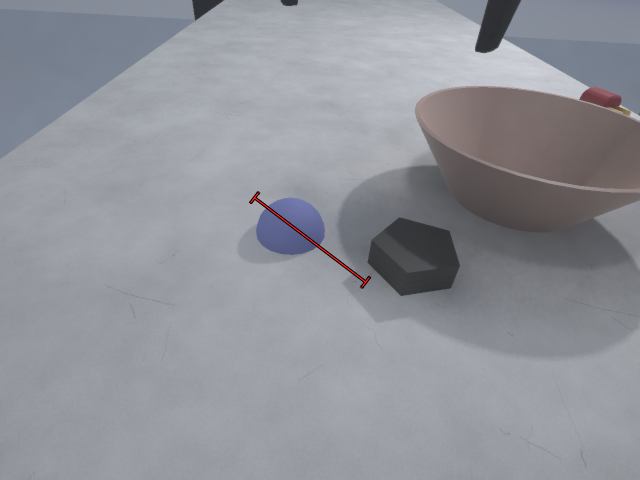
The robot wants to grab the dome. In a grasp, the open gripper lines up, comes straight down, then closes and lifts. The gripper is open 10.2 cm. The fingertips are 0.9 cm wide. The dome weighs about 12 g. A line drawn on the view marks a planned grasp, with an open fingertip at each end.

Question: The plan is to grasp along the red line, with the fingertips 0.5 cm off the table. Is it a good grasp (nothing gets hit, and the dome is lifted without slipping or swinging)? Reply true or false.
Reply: true

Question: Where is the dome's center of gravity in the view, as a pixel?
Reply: [290, 221]
